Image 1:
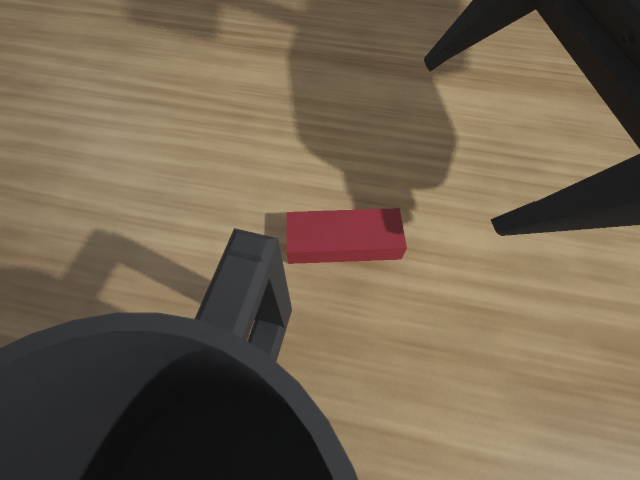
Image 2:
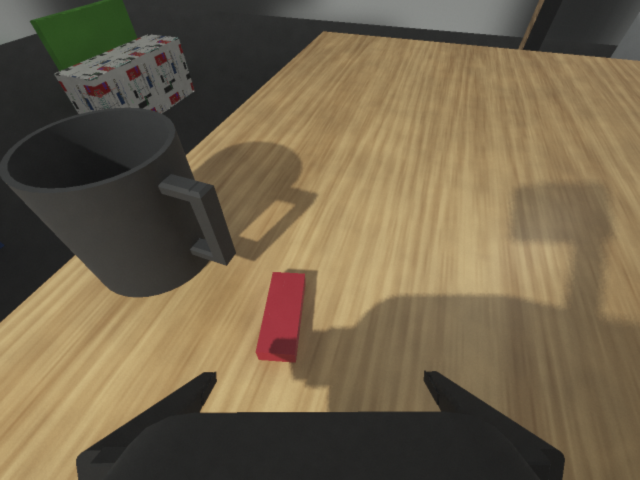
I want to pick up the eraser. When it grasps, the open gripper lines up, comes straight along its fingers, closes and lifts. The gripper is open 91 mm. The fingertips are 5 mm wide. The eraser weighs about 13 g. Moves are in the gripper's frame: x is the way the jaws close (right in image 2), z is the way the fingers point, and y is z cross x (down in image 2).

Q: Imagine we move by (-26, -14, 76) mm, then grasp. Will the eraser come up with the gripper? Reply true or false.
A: true

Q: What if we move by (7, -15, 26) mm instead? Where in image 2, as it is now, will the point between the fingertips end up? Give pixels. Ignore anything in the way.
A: (333, 319)

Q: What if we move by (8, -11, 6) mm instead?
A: (338, 346)

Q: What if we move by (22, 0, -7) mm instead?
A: (372, 385)

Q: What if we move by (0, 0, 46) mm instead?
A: (320, 330)

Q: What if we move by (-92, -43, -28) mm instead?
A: (37, 306)

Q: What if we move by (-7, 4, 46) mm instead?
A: (307, 336)

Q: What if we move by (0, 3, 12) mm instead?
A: (320, 366)
